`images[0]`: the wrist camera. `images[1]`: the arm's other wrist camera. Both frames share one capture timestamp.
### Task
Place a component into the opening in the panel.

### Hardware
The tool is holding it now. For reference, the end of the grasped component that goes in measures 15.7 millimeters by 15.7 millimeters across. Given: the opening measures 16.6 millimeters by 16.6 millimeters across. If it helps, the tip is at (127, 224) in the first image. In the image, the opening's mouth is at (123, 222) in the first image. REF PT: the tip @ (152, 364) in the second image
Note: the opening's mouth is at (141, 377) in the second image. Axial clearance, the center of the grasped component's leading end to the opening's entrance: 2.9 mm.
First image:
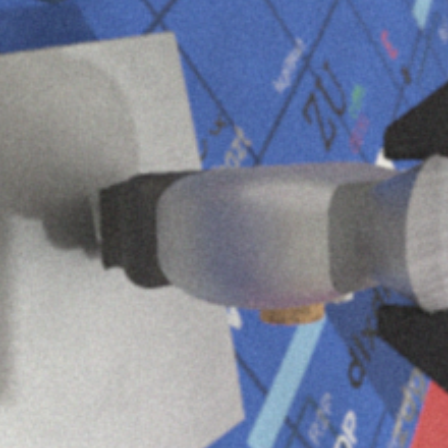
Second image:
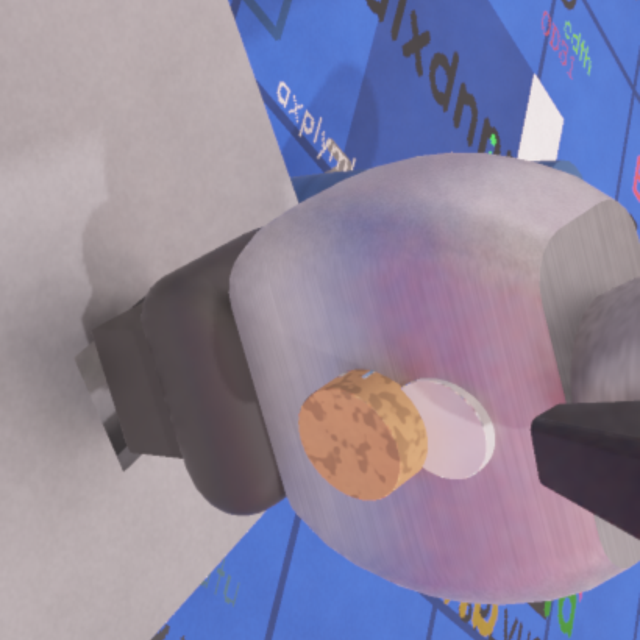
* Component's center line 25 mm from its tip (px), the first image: (219, 227)
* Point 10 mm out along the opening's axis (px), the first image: (159, 220)
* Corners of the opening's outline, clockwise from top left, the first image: (88, 192), (141, 175), (156, 249), (104, 271)
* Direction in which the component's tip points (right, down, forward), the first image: [-0.60, 0.03, 0.80]
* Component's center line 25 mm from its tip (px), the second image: (314, 371)
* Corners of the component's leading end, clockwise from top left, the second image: (90, 331), (176, 284), (210, 396), (127, 447)
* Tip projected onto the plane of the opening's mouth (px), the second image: (135, 363)
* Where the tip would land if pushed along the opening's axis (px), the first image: (117, 224)

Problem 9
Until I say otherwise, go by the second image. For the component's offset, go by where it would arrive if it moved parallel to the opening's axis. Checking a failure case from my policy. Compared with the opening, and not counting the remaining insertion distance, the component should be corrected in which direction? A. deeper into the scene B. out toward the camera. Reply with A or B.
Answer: A

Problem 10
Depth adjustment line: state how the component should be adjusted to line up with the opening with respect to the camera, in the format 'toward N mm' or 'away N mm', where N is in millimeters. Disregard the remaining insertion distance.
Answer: away 1.3 mm

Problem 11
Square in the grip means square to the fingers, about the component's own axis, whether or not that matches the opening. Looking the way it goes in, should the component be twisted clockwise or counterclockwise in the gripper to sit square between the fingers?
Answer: It should be twisted clockwise in the gripper.

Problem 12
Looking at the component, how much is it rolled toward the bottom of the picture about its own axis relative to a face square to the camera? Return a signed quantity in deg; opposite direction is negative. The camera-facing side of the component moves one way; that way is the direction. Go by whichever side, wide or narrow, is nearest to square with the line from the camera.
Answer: 25

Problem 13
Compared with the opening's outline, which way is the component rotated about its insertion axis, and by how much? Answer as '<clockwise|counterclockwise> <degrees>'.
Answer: clockwise 10

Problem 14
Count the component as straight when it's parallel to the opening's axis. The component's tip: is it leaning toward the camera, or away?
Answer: away

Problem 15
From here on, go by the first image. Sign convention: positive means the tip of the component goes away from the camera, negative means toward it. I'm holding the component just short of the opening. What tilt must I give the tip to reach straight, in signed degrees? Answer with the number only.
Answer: -4

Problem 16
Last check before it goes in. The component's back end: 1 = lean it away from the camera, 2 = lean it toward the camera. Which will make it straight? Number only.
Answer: 1
